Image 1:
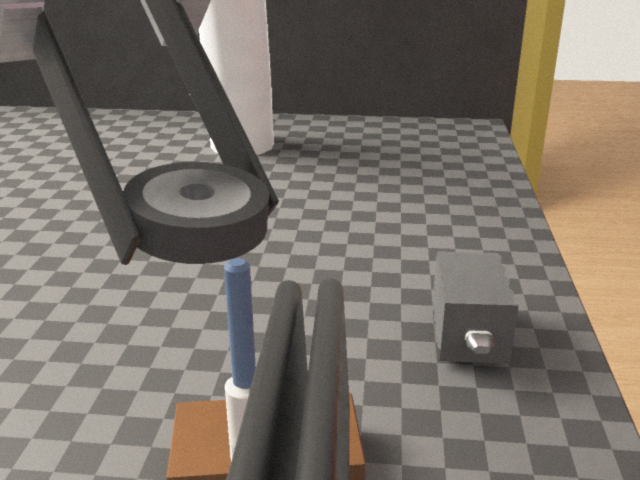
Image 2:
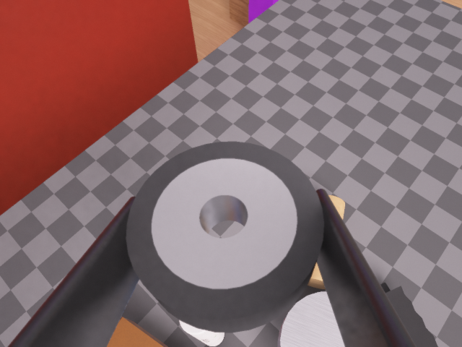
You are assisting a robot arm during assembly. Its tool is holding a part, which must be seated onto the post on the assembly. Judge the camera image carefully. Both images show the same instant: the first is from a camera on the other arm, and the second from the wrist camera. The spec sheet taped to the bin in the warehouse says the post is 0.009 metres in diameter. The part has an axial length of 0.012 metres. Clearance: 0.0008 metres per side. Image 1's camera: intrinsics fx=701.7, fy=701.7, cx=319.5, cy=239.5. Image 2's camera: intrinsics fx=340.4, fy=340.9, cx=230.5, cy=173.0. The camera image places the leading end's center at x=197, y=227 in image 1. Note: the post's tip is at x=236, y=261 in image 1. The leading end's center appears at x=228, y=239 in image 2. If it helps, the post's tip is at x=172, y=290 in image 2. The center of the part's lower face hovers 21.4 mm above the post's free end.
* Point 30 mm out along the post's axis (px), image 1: x=231, y=181
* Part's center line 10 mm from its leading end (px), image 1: x=197, y=198
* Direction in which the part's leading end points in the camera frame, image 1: [-0.09, 0.86, 0.51]
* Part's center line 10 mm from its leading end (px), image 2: x=224, y=220
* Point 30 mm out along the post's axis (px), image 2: x=146, y=263
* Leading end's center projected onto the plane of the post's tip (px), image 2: x=231, y=263
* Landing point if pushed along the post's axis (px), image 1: x=202, y=287
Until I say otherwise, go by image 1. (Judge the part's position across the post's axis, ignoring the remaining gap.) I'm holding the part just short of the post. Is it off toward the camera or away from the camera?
It's off toward the camera.
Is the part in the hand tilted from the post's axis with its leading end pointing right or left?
Left
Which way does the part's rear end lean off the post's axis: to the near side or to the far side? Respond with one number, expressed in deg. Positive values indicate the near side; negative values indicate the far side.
4
